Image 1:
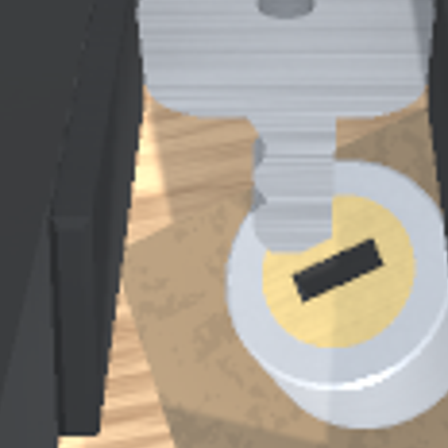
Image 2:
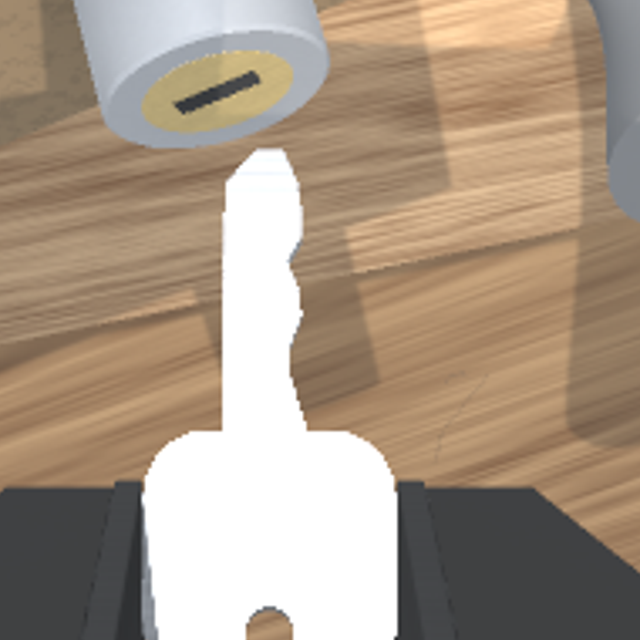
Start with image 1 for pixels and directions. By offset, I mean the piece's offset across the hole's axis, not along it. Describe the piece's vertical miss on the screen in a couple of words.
Too far up
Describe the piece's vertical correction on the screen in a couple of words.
Move it down
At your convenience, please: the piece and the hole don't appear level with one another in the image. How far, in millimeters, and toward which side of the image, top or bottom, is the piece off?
Toward the top, 1 mm
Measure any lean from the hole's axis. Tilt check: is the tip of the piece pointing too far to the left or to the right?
left
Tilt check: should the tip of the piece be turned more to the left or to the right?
right
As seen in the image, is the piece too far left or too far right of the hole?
Too far left
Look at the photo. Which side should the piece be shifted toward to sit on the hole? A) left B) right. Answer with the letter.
B
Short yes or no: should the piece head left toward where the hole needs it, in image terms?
No
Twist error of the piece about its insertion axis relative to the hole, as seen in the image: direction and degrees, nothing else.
clockwise 20°
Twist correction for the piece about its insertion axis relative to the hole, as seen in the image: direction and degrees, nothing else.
counterclockwise 20°
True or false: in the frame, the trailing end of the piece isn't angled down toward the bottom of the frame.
True
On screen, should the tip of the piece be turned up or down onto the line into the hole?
up
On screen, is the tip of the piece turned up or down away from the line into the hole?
down
